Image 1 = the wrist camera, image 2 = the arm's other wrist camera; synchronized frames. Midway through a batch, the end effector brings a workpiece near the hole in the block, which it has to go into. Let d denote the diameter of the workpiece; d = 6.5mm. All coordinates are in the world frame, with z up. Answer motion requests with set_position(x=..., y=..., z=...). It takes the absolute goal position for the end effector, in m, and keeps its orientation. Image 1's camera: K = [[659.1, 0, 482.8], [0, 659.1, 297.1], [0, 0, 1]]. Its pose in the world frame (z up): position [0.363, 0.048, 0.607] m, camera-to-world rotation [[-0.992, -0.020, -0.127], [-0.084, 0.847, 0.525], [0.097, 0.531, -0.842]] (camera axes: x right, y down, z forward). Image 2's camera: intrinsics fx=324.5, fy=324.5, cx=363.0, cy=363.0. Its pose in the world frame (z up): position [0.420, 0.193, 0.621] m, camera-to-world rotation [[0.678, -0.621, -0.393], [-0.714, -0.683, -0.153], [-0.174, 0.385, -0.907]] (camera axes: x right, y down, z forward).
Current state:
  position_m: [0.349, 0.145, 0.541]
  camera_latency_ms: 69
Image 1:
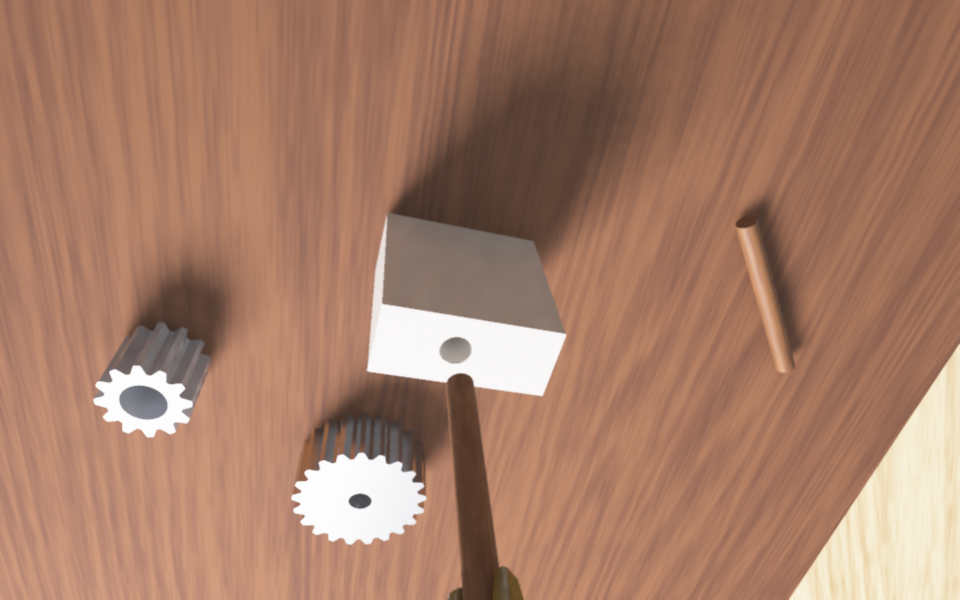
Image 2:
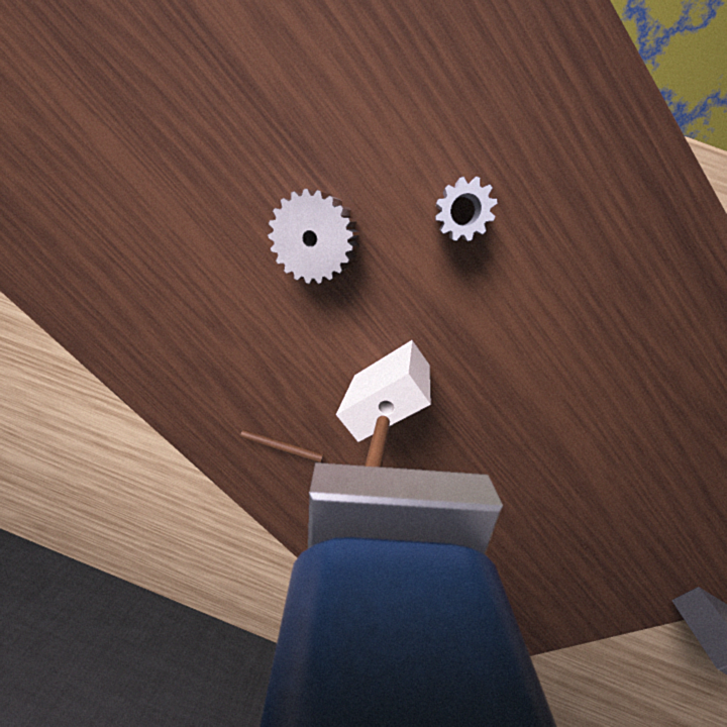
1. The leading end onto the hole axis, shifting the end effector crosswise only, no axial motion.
set_position(x=0.349, y=0.145, z=0.541)
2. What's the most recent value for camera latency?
69 ms
